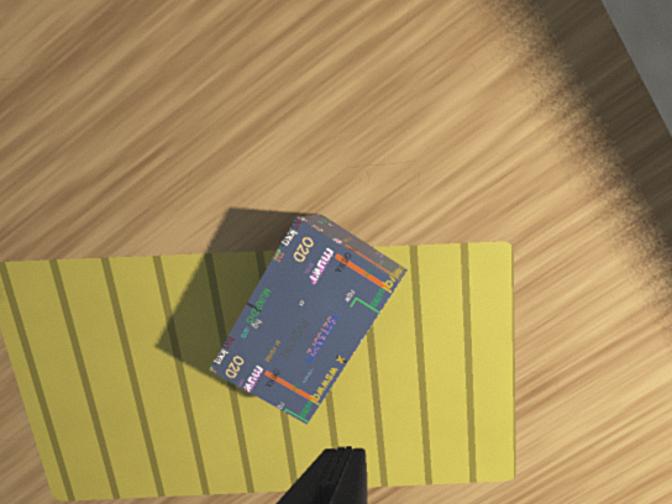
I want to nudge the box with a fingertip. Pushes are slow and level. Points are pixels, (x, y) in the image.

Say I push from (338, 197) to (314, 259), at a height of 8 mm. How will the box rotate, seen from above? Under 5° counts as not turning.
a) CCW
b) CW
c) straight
a
